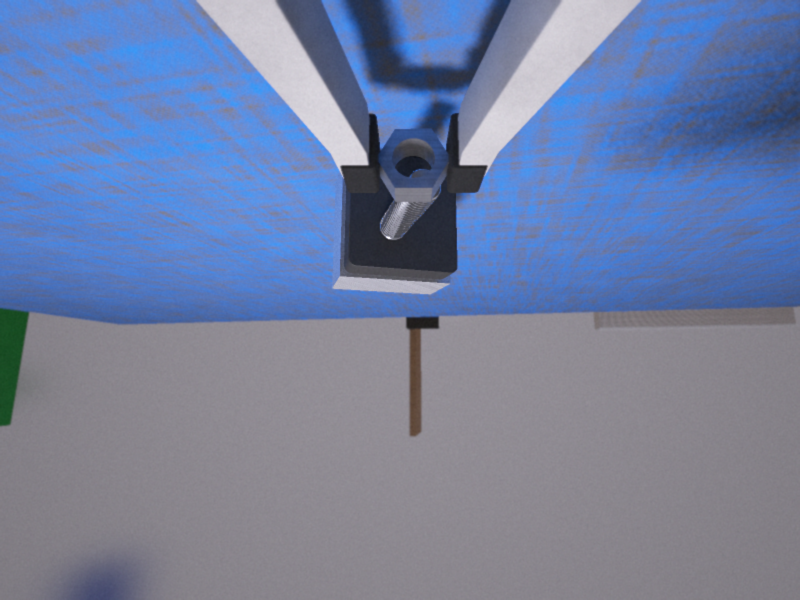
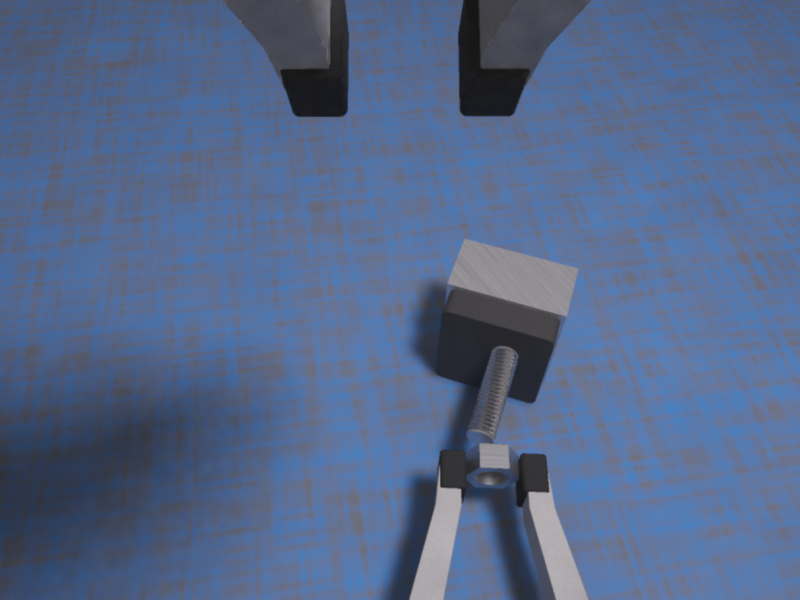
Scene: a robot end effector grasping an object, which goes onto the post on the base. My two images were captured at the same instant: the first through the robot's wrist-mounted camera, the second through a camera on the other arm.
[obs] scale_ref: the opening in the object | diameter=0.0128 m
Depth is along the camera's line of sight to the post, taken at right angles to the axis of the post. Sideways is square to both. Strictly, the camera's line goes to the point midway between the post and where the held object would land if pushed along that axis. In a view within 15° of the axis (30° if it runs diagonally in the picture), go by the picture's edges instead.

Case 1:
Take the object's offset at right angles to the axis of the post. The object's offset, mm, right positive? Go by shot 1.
-5.2 mm
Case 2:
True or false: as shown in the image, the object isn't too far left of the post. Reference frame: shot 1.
False
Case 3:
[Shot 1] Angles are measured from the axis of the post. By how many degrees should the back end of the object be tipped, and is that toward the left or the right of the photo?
14°, toward the right.
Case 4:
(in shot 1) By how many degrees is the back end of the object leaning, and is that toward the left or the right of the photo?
14°, toward the left.
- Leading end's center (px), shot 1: [413, 174]
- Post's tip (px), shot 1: [425, 184]
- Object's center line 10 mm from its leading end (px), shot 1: [413, 158]
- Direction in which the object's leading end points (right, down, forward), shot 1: [0.00, 0.19, 0.98]
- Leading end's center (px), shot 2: [490, 453]
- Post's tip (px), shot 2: [479, 438]
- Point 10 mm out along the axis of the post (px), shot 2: [473, 460]
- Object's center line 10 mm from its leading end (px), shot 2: [491, 477]
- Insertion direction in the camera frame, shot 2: [0.33, -0.75, 0.58]
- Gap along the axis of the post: 4.6 mm
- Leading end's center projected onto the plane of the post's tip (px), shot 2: [493, 444]
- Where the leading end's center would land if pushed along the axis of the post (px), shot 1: [408, 180]
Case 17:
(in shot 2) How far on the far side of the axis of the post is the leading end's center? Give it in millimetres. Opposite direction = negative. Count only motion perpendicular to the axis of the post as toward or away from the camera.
0.6
